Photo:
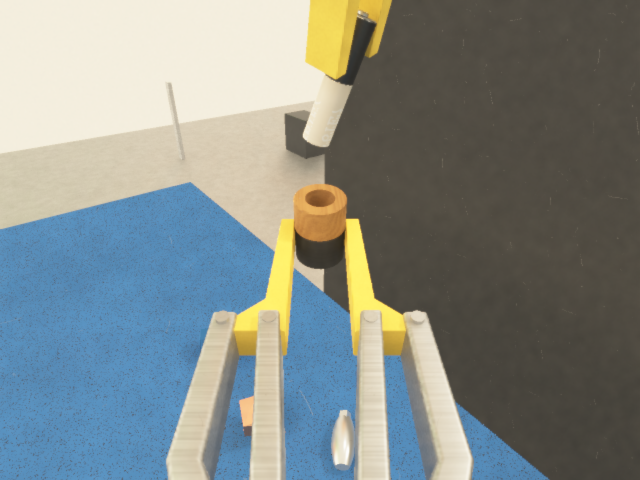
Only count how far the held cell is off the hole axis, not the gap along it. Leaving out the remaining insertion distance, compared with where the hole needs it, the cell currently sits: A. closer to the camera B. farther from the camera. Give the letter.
B
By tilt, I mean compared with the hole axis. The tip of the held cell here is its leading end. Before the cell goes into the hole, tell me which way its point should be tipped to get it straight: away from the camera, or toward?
Away
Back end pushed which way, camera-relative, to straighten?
Toward the camera.
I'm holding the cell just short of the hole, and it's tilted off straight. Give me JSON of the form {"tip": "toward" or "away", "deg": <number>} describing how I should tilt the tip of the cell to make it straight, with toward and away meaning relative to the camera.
{"tip": "away", "deg": 5}
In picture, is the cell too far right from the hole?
No
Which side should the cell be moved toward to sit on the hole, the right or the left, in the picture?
right
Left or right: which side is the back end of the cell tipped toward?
Right
